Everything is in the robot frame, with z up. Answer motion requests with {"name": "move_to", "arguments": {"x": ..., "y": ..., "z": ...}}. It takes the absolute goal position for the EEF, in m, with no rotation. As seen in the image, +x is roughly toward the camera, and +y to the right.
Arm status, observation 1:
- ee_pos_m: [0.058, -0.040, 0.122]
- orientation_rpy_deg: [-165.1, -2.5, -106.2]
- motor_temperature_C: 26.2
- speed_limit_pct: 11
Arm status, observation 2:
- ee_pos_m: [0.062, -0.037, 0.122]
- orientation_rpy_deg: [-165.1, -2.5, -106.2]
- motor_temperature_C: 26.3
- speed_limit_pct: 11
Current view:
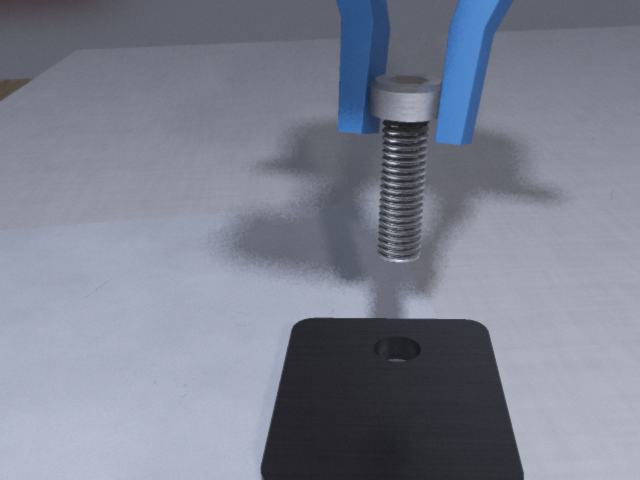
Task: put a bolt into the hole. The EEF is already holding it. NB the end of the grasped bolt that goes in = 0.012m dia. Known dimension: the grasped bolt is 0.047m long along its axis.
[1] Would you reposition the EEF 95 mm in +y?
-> {"name": "move_to", "arguments": {"x": 0.062, "y": 0.058, "z": 0.122}}

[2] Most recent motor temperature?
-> 26.3 C

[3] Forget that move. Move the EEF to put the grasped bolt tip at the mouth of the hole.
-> {"name": "move_to", "arguments": {"x": 0.062, "y": -0.037, "z": 0.092}}
